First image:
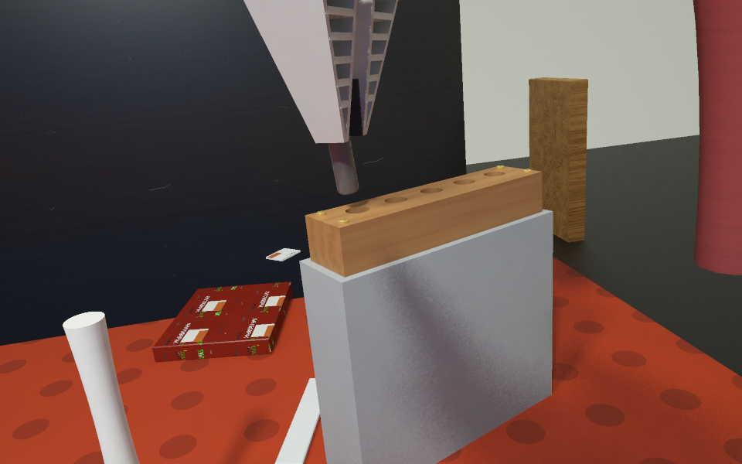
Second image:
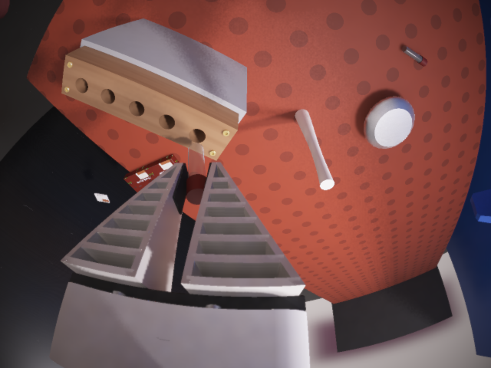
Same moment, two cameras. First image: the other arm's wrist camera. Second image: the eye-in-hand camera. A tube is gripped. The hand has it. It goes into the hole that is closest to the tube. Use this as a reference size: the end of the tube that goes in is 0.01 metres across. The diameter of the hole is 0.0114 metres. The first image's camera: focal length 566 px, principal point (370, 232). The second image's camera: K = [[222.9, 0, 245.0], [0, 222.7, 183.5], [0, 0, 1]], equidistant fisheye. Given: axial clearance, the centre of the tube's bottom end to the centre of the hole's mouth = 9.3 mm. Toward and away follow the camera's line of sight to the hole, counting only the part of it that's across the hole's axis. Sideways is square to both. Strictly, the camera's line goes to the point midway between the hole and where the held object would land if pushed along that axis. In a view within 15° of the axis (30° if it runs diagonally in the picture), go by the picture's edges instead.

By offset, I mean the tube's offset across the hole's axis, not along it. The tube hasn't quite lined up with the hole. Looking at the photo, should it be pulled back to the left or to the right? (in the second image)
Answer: It should be pulled back to the left.
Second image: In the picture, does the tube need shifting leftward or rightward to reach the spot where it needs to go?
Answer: It needs shifting leftward.
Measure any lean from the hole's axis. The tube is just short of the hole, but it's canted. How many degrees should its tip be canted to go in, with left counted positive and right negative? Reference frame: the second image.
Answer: -11°
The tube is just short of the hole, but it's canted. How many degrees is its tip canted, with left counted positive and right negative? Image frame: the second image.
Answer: +11°
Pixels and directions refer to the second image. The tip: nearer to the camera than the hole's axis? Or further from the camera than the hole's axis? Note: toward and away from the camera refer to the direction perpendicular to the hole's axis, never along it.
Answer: Further
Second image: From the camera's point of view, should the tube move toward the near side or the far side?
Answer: Toward the near side.
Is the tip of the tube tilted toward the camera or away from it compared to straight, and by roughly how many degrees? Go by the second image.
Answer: Away from the camera, 5°
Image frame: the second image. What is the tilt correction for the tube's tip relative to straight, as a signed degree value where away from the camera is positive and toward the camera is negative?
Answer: -5°
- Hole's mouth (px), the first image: (357, 210)
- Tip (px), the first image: (348, 190)
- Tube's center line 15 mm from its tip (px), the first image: (342, 160)
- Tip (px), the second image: (195, 148)
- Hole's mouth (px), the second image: (197, 135)
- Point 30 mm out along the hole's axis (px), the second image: (188, 165)
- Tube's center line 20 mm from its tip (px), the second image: (196, 168)
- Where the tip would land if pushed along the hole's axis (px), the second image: (198, 140)
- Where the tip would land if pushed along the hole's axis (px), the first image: (350, 209)
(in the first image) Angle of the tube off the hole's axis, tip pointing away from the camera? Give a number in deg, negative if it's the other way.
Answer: +11
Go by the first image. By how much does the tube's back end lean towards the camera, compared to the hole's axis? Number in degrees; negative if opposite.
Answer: +11
